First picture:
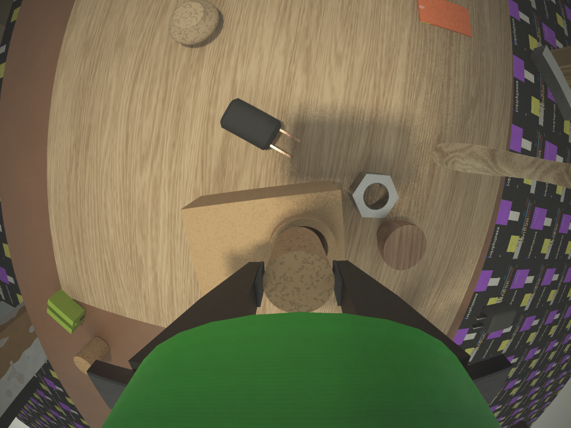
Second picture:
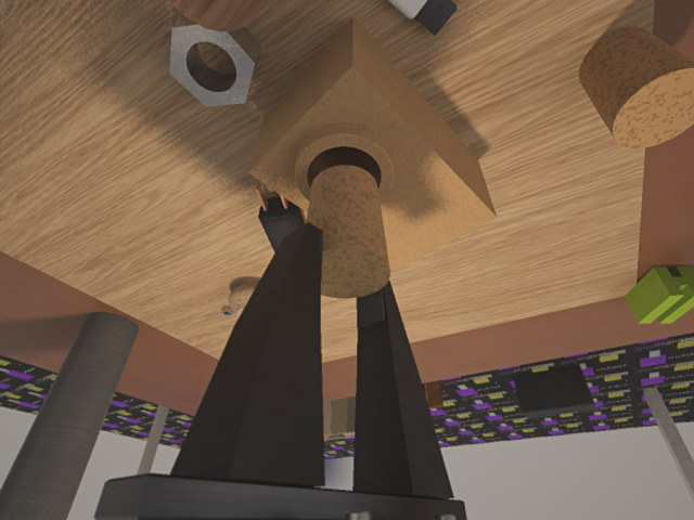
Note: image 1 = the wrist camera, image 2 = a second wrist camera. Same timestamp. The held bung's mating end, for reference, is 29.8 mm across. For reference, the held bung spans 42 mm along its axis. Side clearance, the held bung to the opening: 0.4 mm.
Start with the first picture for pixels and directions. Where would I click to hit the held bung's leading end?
(298, 249)

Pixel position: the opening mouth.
(302, 250)

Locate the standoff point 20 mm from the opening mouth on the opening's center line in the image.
(305, 264)

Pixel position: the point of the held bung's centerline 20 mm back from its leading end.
(298, 263)

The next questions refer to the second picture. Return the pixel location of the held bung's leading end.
(344, 191)

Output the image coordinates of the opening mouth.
(344, 178)

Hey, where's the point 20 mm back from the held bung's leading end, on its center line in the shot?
(344, 228)

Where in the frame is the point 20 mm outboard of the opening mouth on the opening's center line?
(343, 212)

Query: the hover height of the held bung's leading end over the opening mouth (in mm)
3.6 mm

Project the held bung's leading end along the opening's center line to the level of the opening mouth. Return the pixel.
(344, 185)

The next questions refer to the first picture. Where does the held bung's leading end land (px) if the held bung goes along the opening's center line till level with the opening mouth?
(297, 247)

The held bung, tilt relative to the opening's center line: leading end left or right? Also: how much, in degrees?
right, 3°

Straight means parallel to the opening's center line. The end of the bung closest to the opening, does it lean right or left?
It leans right.

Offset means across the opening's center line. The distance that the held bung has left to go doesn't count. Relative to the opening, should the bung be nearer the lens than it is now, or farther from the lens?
Farther

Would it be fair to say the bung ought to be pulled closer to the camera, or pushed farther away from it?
pushed
